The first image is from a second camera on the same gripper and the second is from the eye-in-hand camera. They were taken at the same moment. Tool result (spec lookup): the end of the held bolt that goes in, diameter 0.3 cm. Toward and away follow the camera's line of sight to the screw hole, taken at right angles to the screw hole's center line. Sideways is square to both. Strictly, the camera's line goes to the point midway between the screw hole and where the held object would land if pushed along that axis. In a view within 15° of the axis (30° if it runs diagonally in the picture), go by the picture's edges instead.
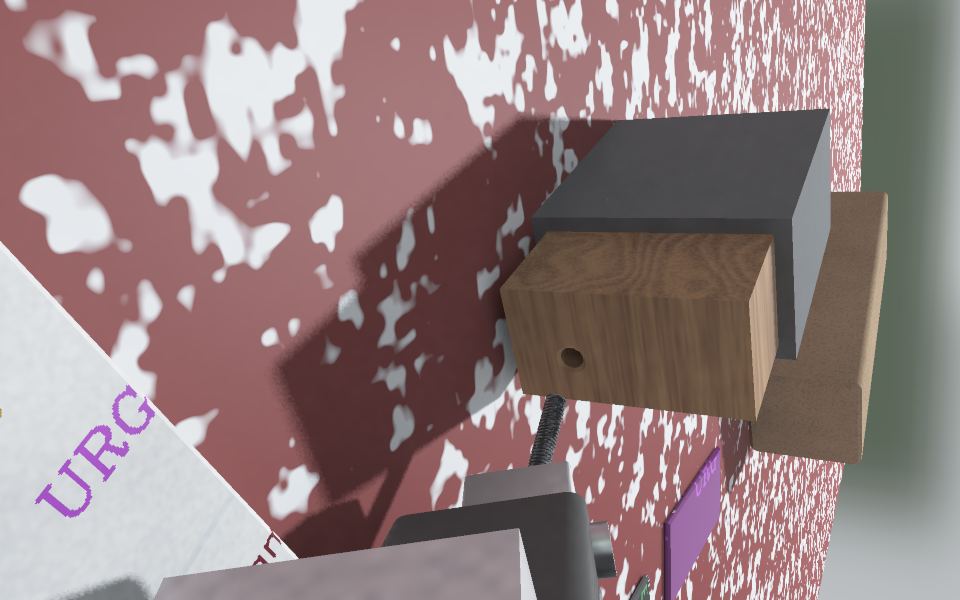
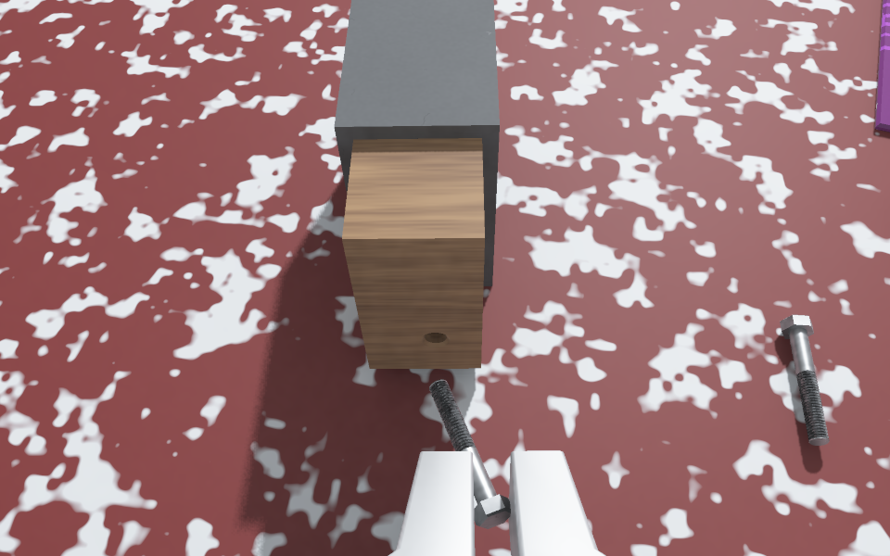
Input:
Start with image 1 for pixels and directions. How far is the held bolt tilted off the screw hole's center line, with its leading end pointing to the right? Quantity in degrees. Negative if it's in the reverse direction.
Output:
-15
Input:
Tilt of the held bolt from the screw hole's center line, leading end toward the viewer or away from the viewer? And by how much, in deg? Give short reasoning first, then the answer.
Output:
If it were straight, the held bolt would be seen about 44° from end-on
It's seen about 61° from end-on
Its back end leans 61 - 44 = 17° away from the viewer, so its leading end points toward the viewer
Answer: Toward, 17 degrees
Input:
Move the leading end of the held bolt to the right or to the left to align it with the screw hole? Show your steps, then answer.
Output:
Leading end at (556, 398), screw hole at (570, 359)
Gap along the axis ≈ 8.4 mm
Pushed straight in, it lands at (578, 363)
Its miss has a component of 8.0 px to the right
Scale that way ≈ 6.99 px/mm
Offset = 8.0 / 6.99 = 1.1 mm
Answer: Left
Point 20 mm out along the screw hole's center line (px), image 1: (515, 449)
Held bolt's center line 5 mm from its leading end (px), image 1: (548, 430)
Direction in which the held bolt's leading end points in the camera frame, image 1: [0.28, -0.78, 0.56]
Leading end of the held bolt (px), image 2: (437, 385)
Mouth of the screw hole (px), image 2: (435, 340)
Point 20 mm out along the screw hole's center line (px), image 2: (433, 461)
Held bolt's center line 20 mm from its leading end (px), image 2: (489, 504)
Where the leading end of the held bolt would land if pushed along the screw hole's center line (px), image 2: (438, 336)
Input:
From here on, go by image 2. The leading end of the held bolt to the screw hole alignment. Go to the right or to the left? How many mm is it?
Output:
Left, 0.5 mm
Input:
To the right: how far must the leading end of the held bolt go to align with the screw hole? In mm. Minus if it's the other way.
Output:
-0.5
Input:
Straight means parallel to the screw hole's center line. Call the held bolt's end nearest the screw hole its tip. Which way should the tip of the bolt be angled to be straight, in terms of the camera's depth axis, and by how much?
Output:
Toward the camera, 5°
